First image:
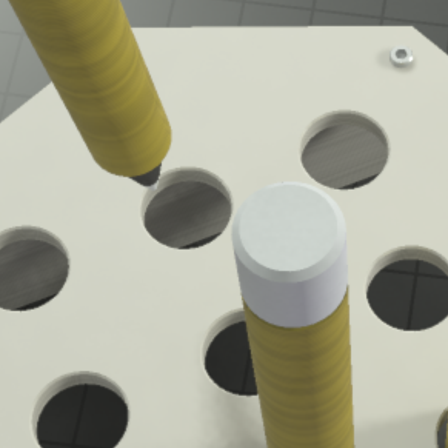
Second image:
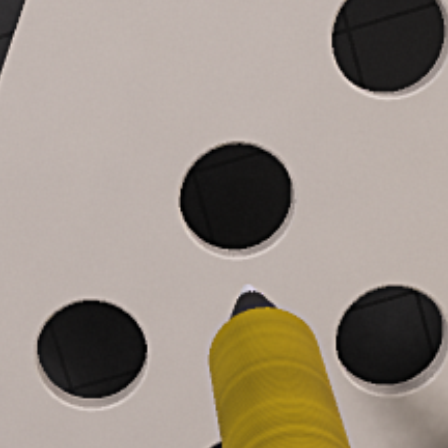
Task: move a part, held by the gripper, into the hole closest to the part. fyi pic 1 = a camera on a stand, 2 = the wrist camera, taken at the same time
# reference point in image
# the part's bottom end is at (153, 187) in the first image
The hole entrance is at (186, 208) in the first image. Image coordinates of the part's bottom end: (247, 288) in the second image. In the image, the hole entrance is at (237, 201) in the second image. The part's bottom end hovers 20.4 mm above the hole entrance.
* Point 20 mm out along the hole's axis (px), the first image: (174, 153)
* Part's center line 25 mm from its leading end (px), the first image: (125, 129)
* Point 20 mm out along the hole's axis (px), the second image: (248, 231)
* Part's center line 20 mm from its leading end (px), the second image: (262, 352)
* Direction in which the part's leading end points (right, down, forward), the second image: [0.00, -0.40, 0.92]
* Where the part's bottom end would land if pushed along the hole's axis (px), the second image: (236, 252)
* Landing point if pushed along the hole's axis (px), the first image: (166, 241)
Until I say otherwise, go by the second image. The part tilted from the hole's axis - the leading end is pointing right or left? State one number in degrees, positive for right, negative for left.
-0.9
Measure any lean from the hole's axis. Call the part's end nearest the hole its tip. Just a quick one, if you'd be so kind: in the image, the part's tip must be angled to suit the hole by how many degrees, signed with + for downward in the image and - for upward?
+8.2°
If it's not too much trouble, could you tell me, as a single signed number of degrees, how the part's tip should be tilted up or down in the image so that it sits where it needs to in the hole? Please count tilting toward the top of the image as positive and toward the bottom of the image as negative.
-8.2°
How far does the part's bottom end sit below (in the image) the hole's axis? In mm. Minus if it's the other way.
7.8
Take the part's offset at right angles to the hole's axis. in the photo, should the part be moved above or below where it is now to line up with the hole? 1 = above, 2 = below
1
